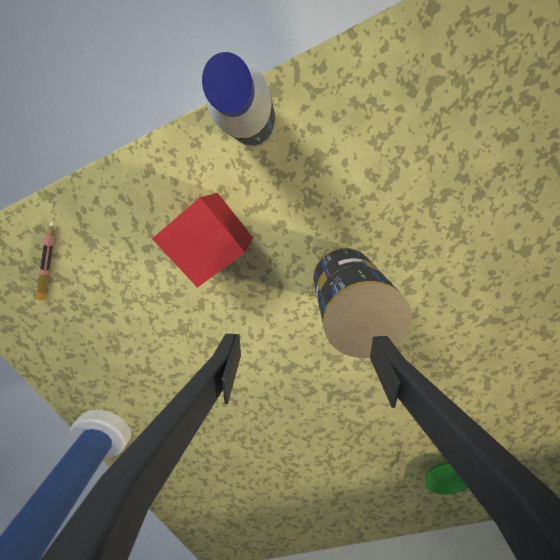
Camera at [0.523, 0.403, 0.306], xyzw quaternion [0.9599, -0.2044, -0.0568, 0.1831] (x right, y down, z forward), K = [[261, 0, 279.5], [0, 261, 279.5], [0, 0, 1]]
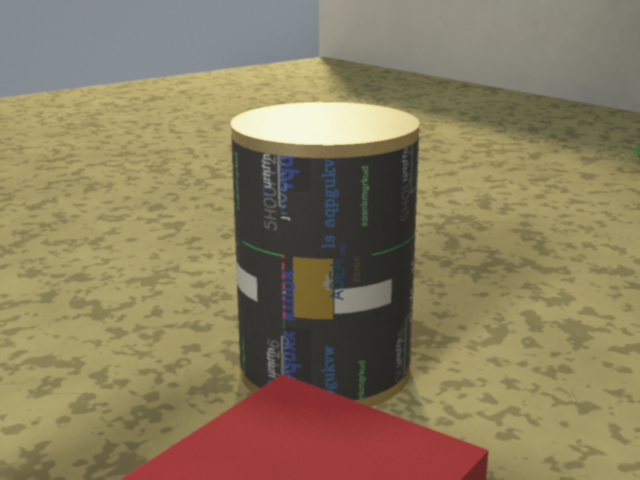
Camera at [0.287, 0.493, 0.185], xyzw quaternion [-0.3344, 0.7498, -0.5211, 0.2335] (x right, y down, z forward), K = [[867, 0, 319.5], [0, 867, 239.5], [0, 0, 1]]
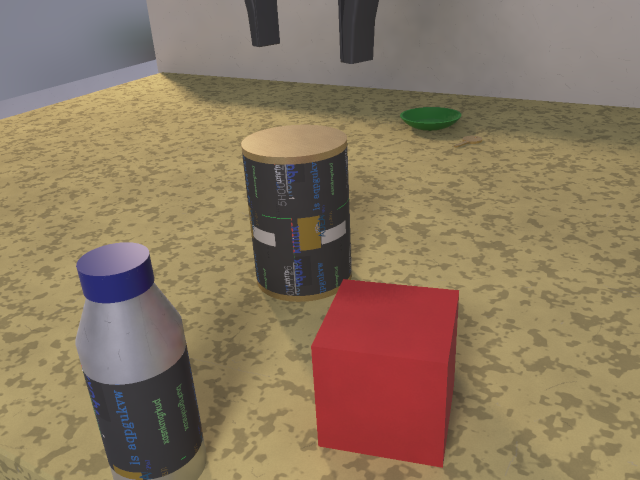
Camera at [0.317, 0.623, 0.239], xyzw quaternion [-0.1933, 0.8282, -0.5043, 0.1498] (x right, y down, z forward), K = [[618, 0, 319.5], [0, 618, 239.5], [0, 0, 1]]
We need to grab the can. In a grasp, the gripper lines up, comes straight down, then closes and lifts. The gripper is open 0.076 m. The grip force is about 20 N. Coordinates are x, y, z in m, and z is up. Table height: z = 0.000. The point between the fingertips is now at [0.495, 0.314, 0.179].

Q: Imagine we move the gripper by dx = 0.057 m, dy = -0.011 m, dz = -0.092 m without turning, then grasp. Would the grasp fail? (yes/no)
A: yes
